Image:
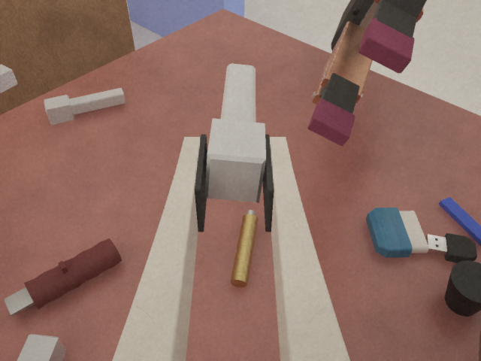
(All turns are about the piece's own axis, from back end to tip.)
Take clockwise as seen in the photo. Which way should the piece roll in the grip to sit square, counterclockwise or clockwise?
counterclockwise
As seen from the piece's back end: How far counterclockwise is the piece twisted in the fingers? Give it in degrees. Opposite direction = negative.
-5
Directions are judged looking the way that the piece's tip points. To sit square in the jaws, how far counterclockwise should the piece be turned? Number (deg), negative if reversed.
5
